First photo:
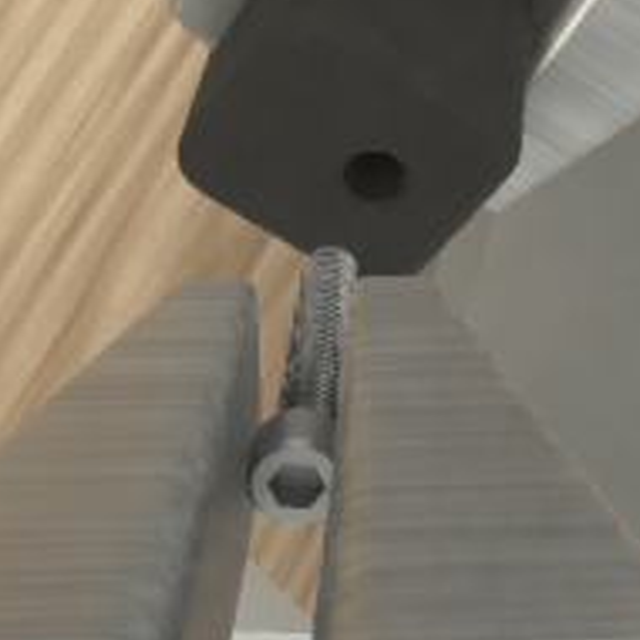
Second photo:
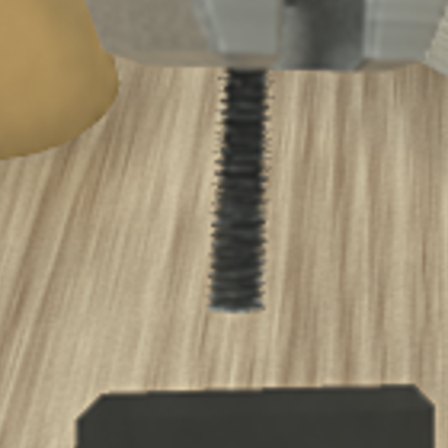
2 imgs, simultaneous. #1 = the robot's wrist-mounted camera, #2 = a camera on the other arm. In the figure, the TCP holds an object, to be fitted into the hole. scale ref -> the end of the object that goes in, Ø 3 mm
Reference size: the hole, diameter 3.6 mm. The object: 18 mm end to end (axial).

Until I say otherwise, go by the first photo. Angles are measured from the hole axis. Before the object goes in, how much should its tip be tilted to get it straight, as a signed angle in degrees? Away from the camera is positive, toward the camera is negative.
-9°

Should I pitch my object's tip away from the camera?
No.

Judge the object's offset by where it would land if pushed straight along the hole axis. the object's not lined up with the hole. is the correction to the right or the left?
to the right

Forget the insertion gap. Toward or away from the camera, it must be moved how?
Toward the camera

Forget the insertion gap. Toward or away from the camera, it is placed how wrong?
Too far away from the camera

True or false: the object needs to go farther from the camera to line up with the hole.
False

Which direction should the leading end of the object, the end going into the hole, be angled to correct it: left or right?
right
